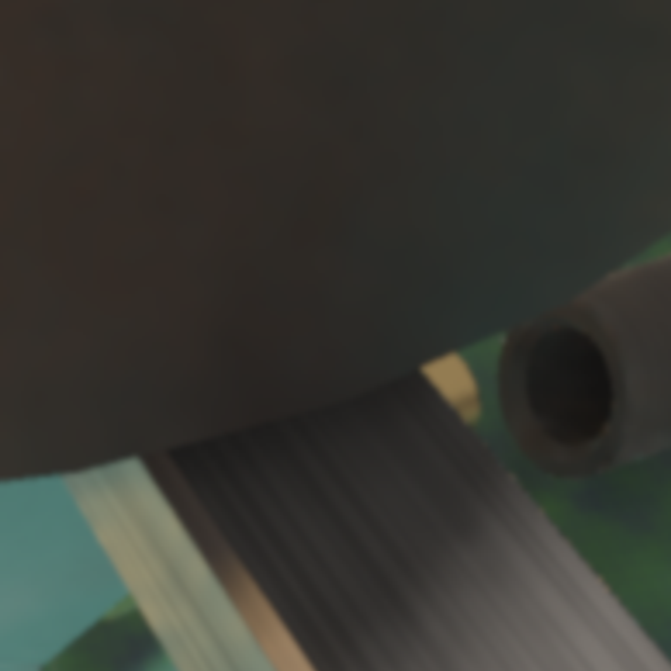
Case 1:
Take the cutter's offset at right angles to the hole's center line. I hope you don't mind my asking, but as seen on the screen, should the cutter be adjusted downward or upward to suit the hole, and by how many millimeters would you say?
Downward, 3.3 mm
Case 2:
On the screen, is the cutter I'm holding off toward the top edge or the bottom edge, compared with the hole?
top
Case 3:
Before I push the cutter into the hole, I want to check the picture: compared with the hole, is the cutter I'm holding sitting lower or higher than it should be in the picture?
higher
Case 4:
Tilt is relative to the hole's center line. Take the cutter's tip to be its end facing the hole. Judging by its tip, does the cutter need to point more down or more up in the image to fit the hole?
down
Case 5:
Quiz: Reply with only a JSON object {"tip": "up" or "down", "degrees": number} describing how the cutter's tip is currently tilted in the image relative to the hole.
{"tip": "up", "degrees": 6}
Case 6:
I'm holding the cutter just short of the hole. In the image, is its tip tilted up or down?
Up
